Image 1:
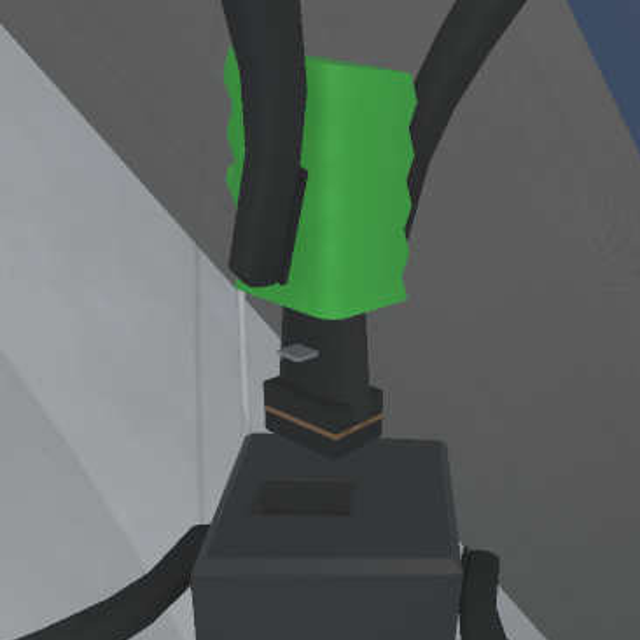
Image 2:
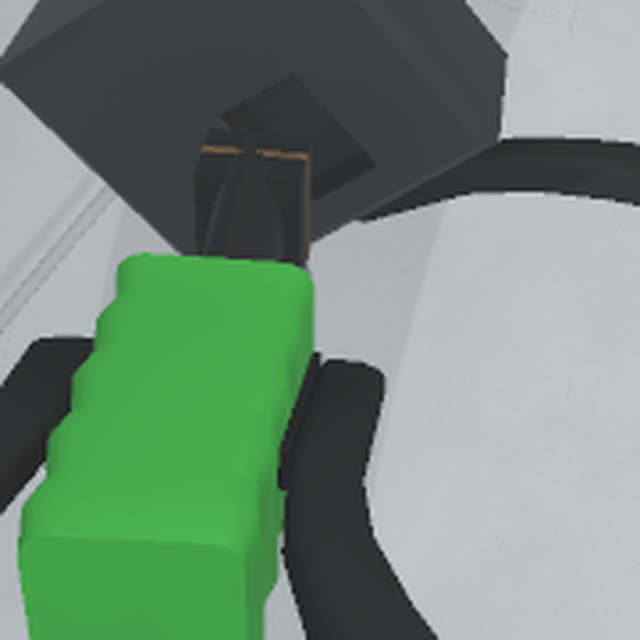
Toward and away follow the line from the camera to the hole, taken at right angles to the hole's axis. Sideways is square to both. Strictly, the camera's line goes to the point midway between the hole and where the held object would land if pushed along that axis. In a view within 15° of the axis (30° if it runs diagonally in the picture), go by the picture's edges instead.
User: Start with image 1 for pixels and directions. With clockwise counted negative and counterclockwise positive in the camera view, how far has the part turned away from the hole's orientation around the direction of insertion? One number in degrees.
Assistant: -39°

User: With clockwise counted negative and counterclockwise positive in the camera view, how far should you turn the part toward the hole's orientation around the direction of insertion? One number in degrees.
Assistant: +39°

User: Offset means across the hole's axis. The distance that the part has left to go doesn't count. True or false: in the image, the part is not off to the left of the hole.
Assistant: True
